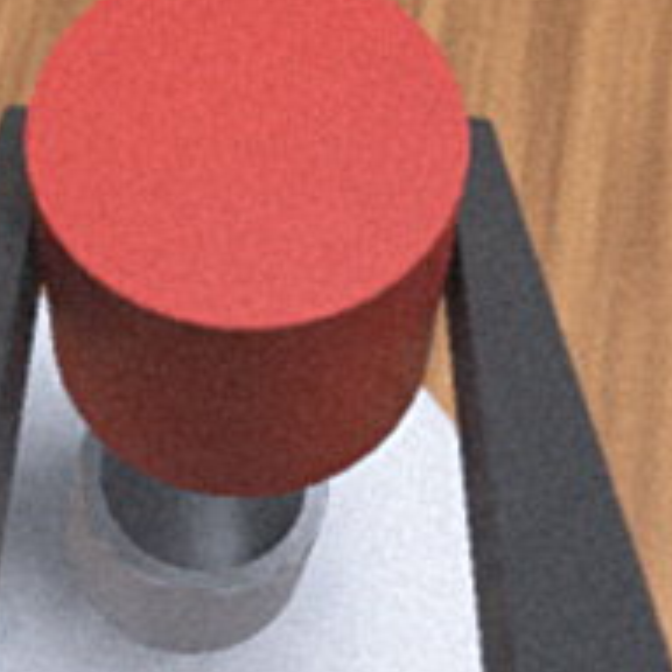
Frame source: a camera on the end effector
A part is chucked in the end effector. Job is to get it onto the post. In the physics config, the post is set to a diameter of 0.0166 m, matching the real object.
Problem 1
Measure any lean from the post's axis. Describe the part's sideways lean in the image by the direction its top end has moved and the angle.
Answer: Left, 6°
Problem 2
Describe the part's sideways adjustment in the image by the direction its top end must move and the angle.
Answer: Right, 6°
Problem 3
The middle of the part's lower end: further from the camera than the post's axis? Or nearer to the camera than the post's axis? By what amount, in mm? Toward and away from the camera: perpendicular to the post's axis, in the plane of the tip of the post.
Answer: further, 0.1 mm
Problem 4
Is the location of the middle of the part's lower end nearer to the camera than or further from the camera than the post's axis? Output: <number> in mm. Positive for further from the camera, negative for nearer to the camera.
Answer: 0.1
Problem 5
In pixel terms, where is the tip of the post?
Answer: (204, 473)
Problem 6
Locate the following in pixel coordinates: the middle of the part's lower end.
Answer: (242, 324)
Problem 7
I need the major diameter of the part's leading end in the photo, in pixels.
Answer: 379 px
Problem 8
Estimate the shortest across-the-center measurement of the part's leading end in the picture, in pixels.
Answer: 335 px
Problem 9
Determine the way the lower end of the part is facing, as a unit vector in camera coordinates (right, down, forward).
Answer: [-0.01, 0.48, 0.88]
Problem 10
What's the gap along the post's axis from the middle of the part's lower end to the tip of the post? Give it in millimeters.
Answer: 21.0 mm
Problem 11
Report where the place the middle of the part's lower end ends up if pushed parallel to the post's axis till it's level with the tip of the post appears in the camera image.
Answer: (203, 472)
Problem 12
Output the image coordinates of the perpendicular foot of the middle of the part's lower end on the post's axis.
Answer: (242, 325)
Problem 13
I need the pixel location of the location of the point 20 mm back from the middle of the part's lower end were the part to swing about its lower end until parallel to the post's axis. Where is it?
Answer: (290, 138)
